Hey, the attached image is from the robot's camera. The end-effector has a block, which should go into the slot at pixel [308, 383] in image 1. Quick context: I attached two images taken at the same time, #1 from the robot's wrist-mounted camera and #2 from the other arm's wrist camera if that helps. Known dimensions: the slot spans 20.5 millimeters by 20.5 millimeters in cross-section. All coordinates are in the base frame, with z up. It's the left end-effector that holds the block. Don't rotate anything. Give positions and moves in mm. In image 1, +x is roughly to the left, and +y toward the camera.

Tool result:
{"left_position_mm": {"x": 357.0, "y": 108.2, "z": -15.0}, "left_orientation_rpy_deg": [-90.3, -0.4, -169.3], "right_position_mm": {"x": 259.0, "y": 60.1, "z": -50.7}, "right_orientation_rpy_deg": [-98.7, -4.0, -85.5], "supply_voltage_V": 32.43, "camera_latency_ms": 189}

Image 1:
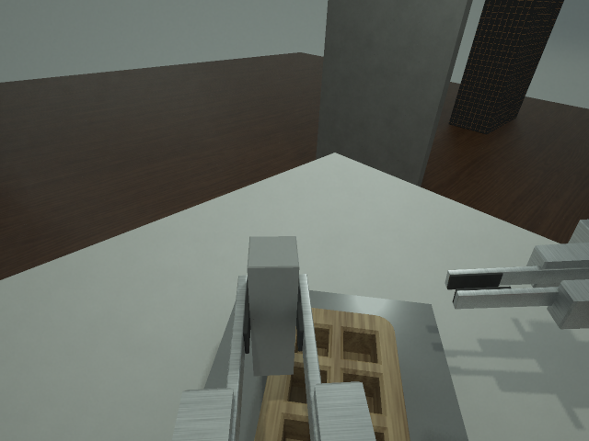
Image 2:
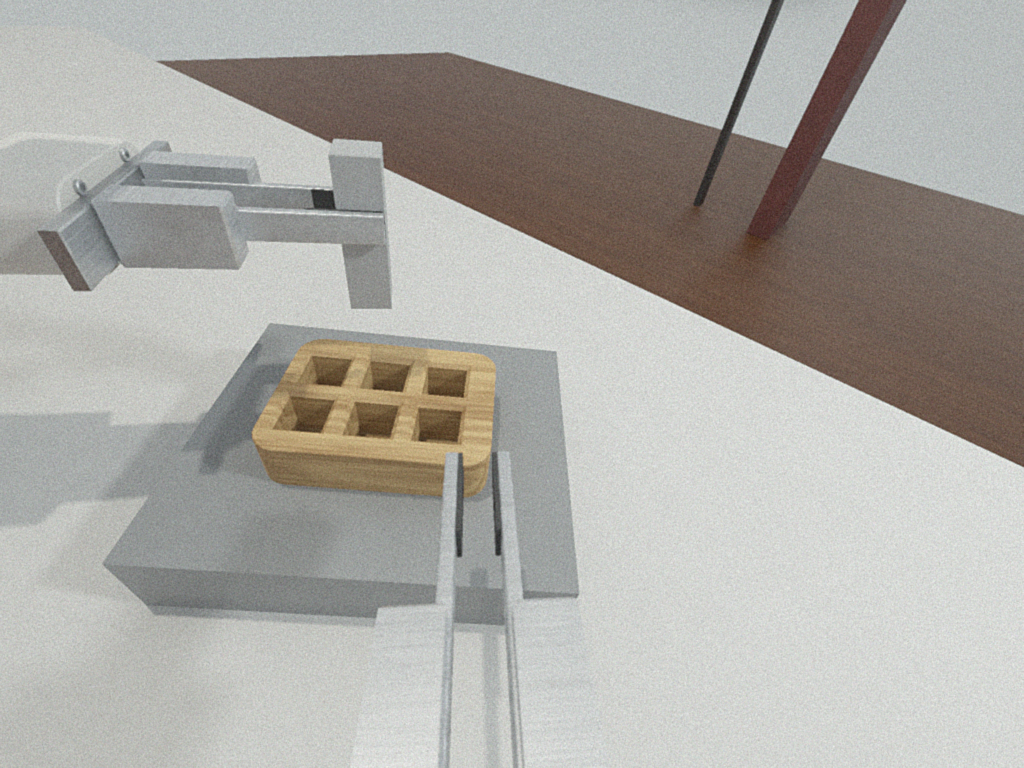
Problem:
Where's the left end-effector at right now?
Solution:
{"x": 357.0, "y": 108.2, "z": -15.0}
